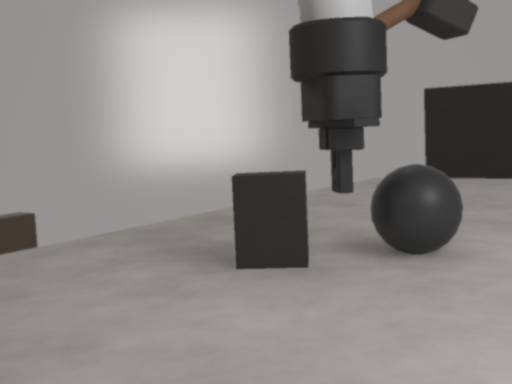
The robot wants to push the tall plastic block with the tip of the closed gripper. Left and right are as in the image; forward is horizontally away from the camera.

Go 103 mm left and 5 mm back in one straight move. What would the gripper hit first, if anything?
The tall plastic block
